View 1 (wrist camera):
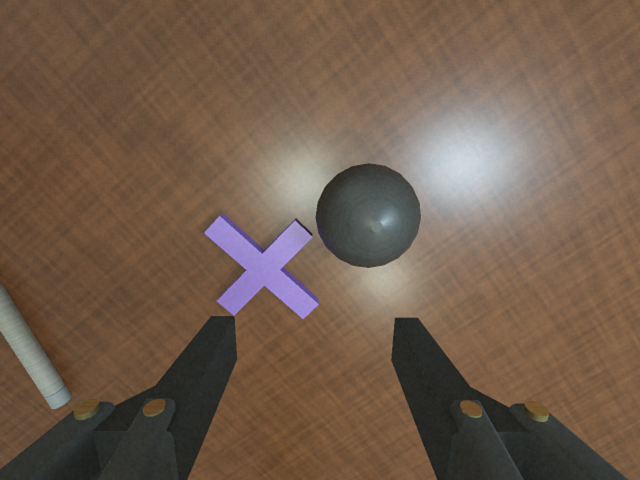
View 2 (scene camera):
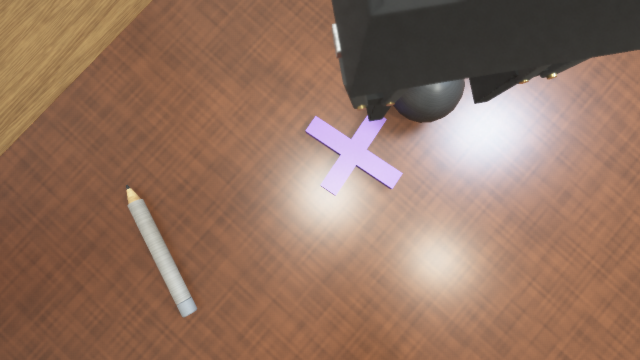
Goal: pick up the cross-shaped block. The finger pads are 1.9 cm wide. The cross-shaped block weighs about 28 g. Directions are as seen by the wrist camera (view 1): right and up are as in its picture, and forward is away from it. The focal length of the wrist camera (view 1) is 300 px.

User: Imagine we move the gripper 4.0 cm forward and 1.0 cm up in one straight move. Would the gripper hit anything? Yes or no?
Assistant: No

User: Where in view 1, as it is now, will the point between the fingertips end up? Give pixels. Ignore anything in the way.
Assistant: (315, 294)

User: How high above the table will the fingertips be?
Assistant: 7.9 cm

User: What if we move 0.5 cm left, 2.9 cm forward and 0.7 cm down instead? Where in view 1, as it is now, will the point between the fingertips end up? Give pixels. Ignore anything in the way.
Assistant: (305, 333)

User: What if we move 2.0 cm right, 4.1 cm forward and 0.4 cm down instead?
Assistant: (354, 320)
